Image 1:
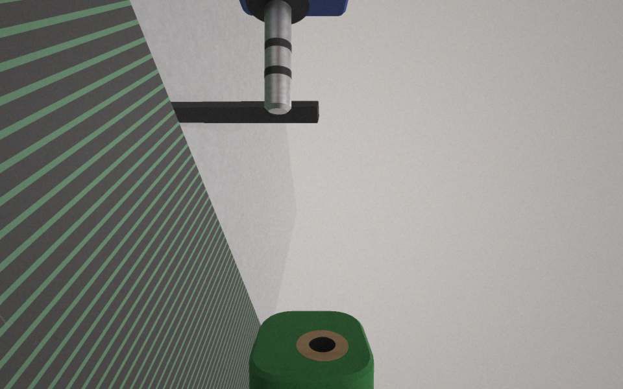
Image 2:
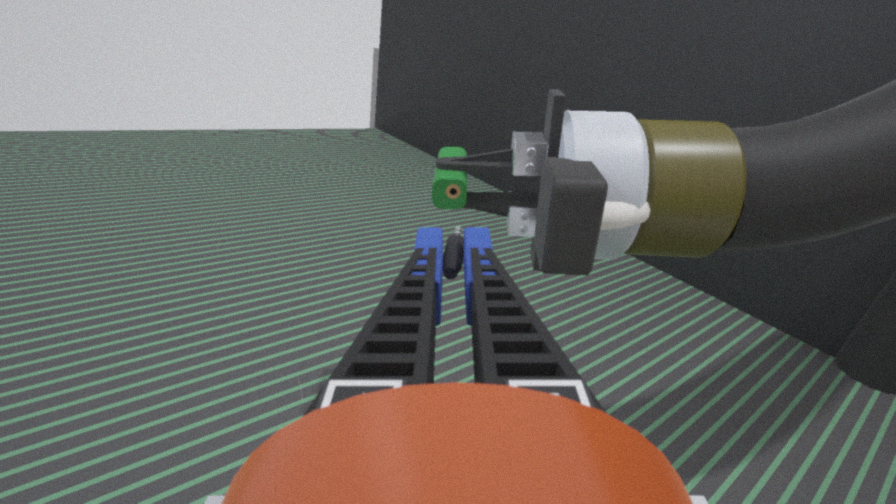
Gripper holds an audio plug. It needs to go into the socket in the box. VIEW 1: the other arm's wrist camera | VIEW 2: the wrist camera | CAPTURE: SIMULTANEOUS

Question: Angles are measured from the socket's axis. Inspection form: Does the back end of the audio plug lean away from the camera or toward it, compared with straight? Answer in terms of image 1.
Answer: The back end leans 4° away from the camera.
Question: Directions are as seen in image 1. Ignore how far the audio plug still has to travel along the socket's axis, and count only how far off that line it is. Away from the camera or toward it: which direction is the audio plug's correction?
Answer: Away from the camera.
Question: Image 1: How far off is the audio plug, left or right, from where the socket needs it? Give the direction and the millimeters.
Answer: 6.1 mm left
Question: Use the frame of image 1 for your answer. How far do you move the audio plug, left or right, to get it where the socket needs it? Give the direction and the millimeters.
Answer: 6.1 mm right
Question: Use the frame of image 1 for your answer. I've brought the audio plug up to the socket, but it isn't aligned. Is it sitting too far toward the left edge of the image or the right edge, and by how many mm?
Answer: The left edge, 6.1 mm
